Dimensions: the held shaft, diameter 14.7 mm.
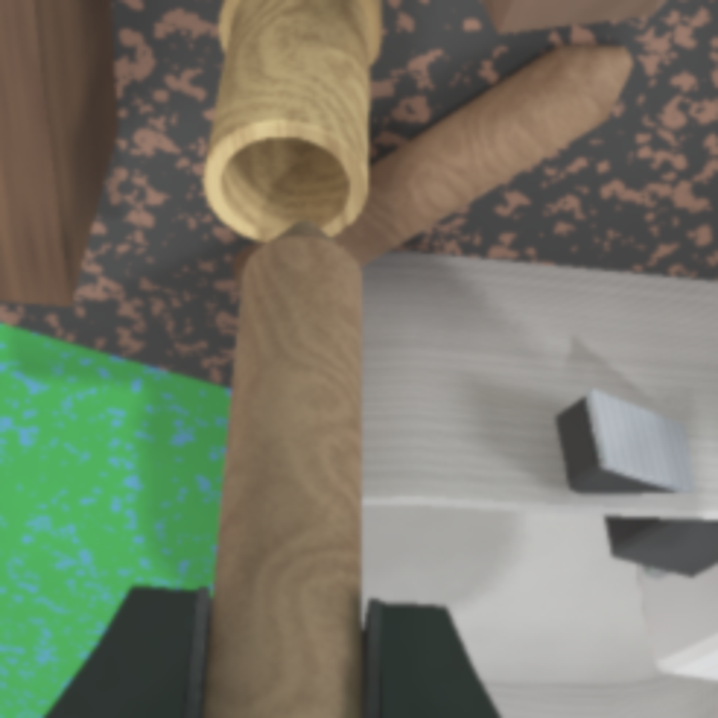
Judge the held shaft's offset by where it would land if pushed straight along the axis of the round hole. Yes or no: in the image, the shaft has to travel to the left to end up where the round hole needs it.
Yes
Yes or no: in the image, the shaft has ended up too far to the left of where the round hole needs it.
No
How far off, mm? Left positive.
-3.1 mm
